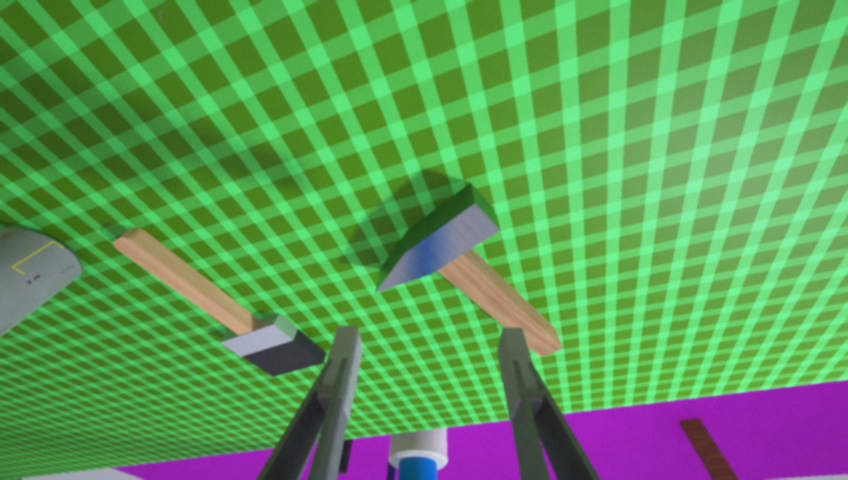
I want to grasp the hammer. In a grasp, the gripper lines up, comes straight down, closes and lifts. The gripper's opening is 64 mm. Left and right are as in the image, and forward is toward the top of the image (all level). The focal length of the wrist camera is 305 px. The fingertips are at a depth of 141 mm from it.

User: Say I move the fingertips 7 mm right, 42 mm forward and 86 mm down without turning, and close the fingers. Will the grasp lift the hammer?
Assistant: No
